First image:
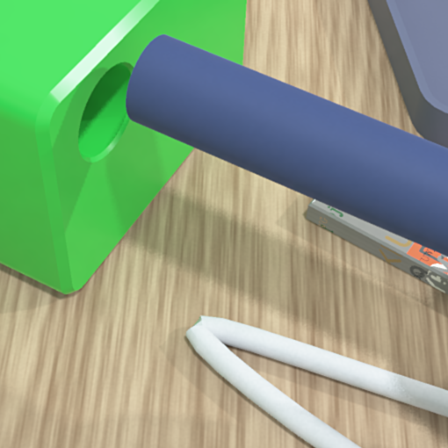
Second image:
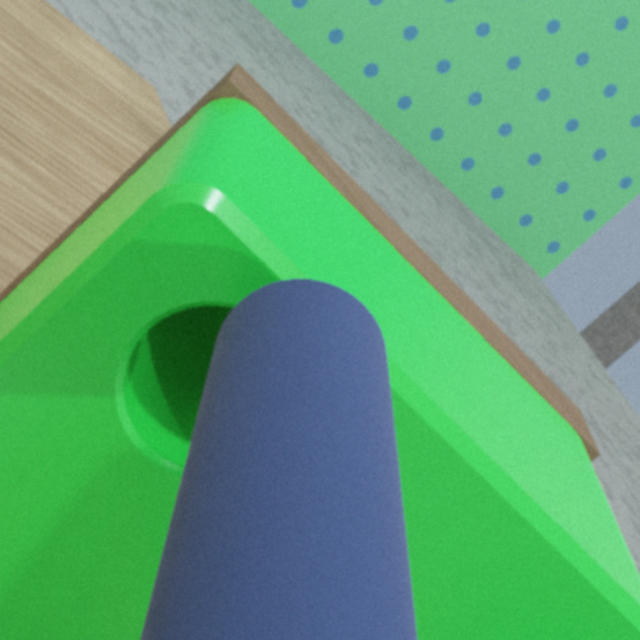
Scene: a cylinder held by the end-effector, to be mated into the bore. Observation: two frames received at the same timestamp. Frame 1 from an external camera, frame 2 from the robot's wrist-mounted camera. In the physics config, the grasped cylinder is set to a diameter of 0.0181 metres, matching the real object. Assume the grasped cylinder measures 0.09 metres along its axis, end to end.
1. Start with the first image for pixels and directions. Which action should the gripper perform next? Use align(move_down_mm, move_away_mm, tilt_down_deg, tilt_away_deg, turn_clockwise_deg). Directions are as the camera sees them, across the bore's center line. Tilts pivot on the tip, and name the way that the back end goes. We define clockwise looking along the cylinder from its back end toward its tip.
align(9.6, 8.8, 0, 0, 0)
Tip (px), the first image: [150, 78]
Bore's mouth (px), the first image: [108, 112]
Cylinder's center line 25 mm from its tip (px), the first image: [263, 125]
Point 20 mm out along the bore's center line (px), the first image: [192, 149]
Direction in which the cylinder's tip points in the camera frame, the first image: [-0.89, -0.40, 0.23]
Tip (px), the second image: [300, 360]
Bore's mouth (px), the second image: [212, 393]
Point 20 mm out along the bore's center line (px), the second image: [192, 477]
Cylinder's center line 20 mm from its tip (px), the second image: [294, 446]
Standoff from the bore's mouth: 9.5 mm
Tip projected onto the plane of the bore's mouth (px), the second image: [303, 327]
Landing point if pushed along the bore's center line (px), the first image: [109, 61]
